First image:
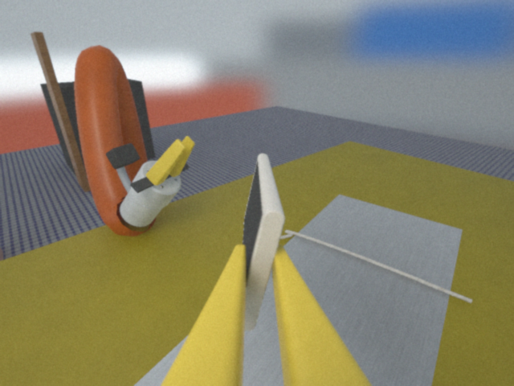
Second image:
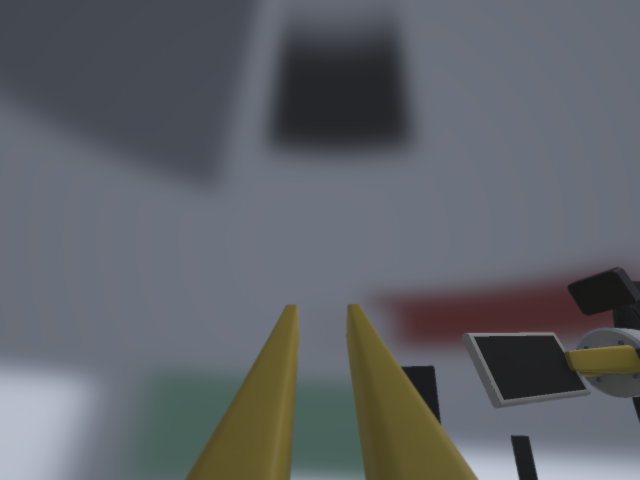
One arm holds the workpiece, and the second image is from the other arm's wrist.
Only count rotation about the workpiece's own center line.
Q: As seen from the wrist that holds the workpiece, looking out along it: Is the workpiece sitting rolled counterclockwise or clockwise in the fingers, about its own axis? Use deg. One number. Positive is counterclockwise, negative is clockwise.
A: -13
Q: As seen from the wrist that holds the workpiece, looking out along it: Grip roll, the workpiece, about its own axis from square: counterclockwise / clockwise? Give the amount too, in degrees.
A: Clockwise, 13°
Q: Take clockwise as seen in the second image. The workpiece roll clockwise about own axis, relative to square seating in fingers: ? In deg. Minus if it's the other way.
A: -13
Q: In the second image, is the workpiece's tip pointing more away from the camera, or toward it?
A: Toward
